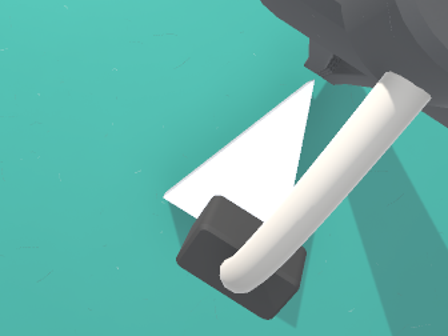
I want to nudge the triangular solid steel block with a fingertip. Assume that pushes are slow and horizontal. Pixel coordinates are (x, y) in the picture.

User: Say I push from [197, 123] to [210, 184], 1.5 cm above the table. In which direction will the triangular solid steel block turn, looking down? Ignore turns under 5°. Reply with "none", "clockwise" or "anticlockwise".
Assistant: anticlockwise
